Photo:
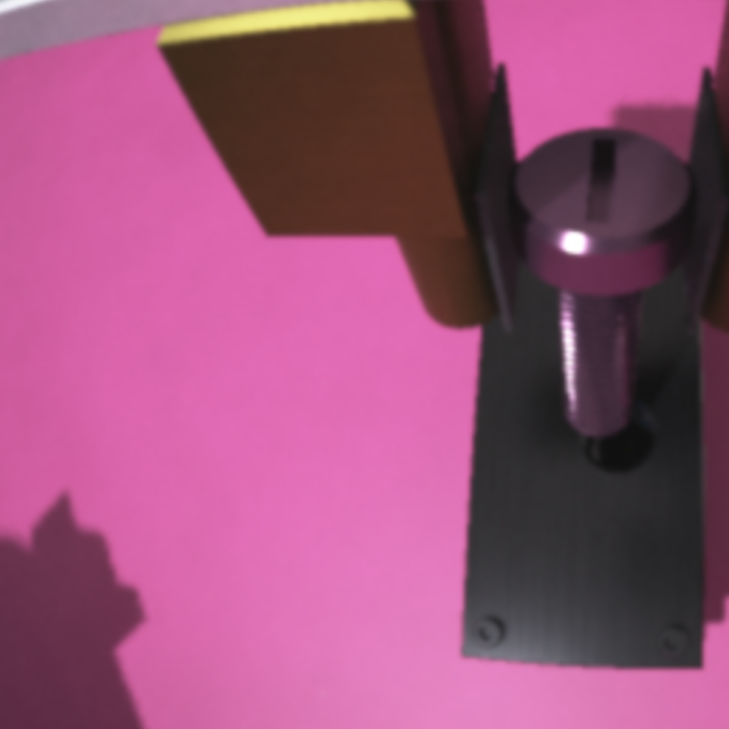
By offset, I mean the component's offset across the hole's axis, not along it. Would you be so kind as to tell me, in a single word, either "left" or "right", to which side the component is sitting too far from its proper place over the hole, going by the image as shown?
left
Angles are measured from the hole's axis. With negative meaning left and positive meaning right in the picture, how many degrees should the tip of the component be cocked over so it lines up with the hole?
8°
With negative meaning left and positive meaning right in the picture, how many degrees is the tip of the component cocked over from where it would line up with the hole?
-8°
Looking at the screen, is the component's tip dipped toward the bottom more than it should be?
Yes
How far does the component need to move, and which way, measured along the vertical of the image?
3.2 mm toward the bottom
